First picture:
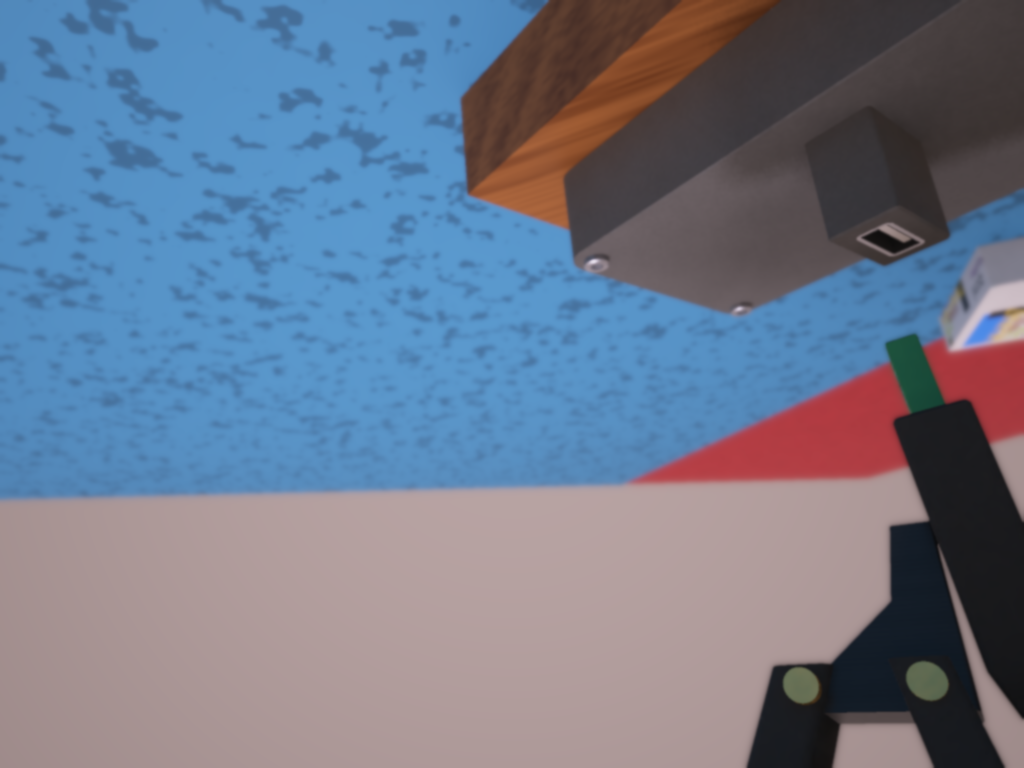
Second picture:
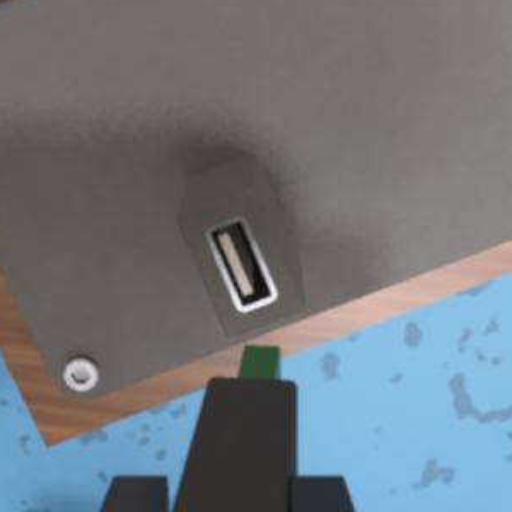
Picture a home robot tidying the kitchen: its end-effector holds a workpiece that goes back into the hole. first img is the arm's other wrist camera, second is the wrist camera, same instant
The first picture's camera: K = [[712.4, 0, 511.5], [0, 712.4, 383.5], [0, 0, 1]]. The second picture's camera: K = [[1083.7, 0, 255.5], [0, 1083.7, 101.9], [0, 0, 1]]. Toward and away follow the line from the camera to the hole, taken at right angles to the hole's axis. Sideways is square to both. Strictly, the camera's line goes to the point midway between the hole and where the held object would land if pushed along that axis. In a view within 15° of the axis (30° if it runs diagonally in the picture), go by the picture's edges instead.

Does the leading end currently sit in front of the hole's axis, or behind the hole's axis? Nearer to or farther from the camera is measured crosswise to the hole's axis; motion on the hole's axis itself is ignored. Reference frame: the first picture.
In front
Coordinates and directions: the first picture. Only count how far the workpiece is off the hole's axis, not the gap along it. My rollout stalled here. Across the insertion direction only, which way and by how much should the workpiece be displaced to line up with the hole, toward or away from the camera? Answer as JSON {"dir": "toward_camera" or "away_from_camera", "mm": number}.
{"dir": "away_from_camera", "mm": 8}
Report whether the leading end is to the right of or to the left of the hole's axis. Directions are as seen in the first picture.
Left
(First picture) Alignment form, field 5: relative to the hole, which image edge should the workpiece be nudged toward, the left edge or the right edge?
Right edge
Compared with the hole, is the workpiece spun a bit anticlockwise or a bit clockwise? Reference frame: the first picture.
clockwise
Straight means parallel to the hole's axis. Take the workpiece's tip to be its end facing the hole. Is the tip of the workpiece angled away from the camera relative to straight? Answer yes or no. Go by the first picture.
yes
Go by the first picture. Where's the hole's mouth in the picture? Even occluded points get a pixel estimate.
(890, 240)
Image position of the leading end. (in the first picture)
(902, 349)
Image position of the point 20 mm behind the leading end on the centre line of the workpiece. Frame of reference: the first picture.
(952, 471)
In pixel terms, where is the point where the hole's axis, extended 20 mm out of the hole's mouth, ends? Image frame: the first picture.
(921, 346)
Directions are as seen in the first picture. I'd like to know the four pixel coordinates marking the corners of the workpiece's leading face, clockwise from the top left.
(883, 342), (916, 331), (920, 356), (890, 365)
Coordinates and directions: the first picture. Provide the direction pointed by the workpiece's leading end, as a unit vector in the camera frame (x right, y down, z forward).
[-0.14, -0.91, 0.40]
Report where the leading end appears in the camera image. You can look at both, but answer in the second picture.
(262, 388)
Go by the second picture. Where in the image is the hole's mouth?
(241, 264)
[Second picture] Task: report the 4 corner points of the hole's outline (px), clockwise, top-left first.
(209, 232), (240, 220), (273, 296), (242, 308)
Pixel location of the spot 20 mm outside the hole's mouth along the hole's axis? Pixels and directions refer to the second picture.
(239, 319)
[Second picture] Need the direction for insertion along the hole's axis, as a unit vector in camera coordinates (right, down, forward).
[0.00, -0.20, 0.98]
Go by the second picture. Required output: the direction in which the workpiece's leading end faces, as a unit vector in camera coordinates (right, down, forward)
[0.09, -0.24, 0.97]
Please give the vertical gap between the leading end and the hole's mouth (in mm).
22
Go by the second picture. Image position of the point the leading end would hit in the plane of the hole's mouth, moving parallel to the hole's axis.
(261, 318)
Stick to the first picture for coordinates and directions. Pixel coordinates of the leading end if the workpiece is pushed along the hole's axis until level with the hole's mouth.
(868, 225)
